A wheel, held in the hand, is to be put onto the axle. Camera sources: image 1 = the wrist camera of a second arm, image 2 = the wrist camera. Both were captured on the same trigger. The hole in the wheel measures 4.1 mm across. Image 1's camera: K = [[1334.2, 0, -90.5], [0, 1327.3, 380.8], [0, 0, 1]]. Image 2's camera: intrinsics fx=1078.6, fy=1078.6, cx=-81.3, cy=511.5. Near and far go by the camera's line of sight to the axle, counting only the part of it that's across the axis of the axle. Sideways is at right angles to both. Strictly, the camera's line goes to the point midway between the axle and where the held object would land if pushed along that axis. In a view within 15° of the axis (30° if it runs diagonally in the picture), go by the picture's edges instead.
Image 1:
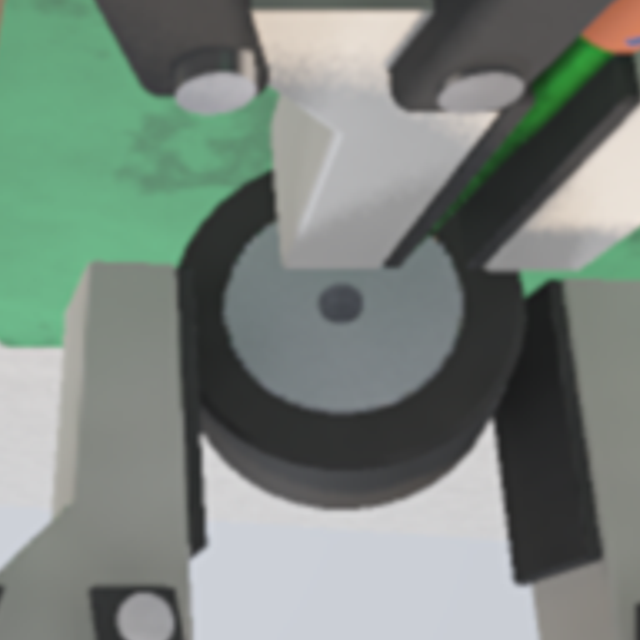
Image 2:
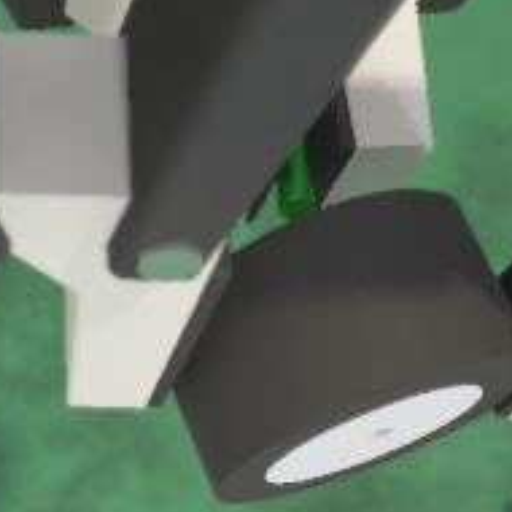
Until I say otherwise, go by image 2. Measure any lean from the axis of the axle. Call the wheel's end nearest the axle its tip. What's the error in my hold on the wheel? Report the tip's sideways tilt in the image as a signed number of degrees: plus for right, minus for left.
-18°
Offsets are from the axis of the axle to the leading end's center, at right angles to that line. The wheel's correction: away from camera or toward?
Away from the camera.
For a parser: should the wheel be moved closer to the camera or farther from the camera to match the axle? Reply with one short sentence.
It should be moved farther from the camera.
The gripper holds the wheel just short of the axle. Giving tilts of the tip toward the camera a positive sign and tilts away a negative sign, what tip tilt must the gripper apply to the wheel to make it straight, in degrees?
-8°
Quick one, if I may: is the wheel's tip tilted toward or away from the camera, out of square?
Toward
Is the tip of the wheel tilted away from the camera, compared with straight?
No
